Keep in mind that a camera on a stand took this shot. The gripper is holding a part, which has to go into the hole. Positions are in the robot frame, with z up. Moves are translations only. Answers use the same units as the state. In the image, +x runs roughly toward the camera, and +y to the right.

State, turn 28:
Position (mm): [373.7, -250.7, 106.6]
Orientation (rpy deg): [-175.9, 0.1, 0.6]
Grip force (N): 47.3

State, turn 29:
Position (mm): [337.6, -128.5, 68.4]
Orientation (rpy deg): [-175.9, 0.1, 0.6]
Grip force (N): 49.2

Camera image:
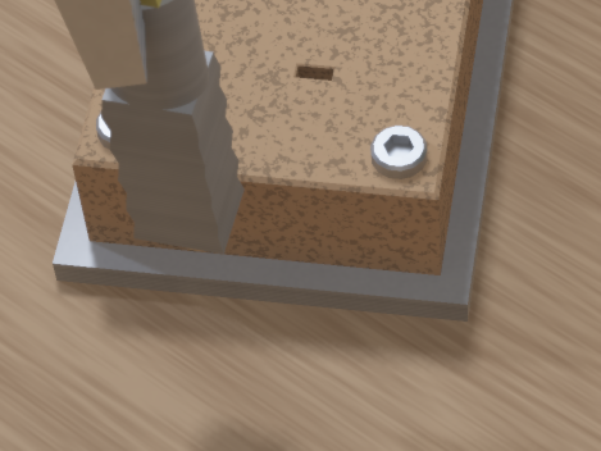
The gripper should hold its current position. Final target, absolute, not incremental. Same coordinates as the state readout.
[337.6, -128.5, 68.4]

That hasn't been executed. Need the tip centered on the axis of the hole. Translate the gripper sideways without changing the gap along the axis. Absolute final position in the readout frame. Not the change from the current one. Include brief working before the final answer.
Now at [337.6, -128.5, 68.4]
Move by [-25.4, 15.1, 0.0]
x: 337.6 - 25.4 = 312.2
y: -128.5 + 15.1 = -113.4
z: 68.4 + 0.0 = 68.4
Answer: [312.2, -113.4, 68.4]

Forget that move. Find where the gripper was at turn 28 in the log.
[373.7, -250.7, 106.6]

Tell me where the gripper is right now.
[337.6, -128.5, 68.4]
